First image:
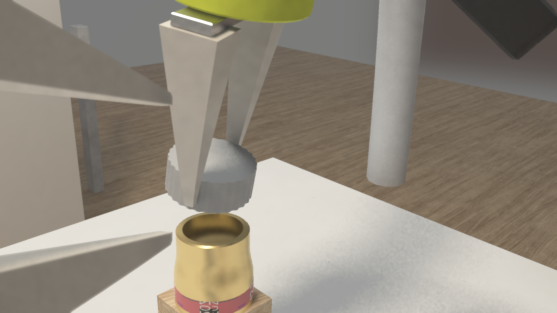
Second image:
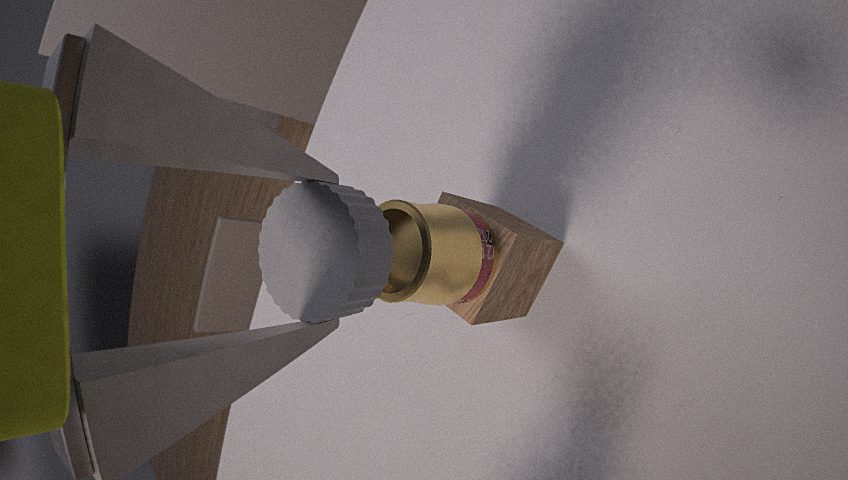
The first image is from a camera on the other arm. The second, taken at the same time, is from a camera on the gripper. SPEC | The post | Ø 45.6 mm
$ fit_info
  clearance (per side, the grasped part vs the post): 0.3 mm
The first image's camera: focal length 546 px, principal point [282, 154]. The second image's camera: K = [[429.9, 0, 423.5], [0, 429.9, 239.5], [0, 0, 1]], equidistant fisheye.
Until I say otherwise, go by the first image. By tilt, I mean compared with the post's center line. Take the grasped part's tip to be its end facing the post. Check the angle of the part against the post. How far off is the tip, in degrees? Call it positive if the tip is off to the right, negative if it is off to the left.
-8°
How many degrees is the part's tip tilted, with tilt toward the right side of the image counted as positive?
-8°
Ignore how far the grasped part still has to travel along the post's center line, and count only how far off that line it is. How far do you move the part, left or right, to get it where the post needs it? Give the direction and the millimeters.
1.8 mm right
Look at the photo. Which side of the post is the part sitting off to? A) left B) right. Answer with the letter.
A
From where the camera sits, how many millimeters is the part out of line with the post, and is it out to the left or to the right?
1.8 mm, to the left
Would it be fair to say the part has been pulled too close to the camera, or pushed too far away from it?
pulled
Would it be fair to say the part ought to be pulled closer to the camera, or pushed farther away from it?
pushed
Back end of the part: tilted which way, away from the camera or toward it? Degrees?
Toward the camera, 9°
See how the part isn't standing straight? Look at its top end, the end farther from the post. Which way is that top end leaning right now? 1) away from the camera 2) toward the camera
2
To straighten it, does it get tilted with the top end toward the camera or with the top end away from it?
Top away
